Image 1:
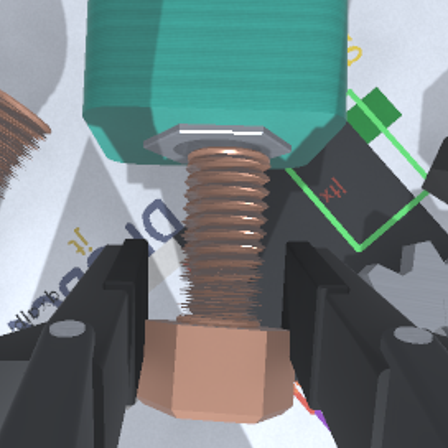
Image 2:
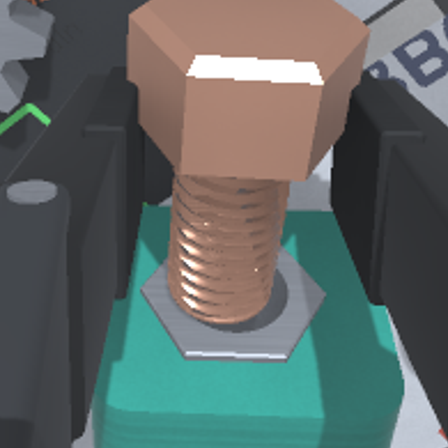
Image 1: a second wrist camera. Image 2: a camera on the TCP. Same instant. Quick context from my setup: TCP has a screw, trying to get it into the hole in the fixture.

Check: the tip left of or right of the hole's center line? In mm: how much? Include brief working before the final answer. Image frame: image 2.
Tip at [219, 284], hole at [233, 289]
Gap along the axis ≈ 1.6 mm
Pushed straight in, it lands at [219, 290]
Its miss has a component of 14.1 px left
Scale that way ≈ 5.34 px/mm
Offset = 14.1 / 5.34 = 2.6 mm
Answer: Left, 2.6 mm
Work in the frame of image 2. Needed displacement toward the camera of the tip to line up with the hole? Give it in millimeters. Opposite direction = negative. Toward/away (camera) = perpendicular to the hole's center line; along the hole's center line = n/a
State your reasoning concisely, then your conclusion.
Image 2: tip at [219, 284], hole at [233, 289]
Image 1: tip at [228, 157], hole at [217, 150]
Let g be the gap along the axis, d the offset away from image 2's camera, and s the offset to the right in image 2
s ≈ -2.6 mm
In image 2 it looks 0.6 mm out along the axis: 0.69 g + 0.72 d + 0.01 s = 0.6
In image 1 it looks 1.4 mm out along the axis: 0.97 g + 0.24 d - 0.03 s = 1.4
Solving: g = 1.5 mm, d = -0.6 mm
Answer: -0.6
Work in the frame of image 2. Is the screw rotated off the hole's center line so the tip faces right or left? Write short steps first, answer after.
Tip at [219, 284]
50 mm back along its center line: [245, 56]
If it were straight, that would be at [234, 52]
The difference has a component of 12.0 px right
At about 6.56 px/mm, that's 12.0 / 6.56 = 1.8 mm
Its tail end leans asin(1.8 / 50) = 2° that way, so its tip points left
Answer: Left
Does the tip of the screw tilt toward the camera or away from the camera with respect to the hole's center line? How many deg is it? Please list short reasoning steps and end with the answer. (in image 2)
Tip at [219, 284]
50 mm back along its center line: [245, 56]
If it were straight, that would be at [234, 52]
The difference has a component of 2.9 px toward the camera
At about 3.27 px/mm, that's 2.9 / 3.27 = 0.9 mm
Its tail end leans asin(0.9 / 50) = 1° that way, so its tip points away from the camera
Answer: Away, 1°
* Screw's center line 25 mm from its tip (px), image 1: [221, 263]
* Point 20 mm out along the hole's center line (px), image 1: [214, 235]
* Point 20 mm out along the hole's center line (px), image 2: [239, 207]
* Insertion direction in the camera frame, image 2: [-0.02, 0.85, 0.53]
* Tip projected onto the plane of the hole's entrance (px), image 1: [228, 150]
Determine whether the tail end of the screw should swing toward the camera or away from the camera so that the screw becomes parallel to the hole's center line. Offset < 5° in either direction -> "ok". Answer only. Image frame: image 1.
ok
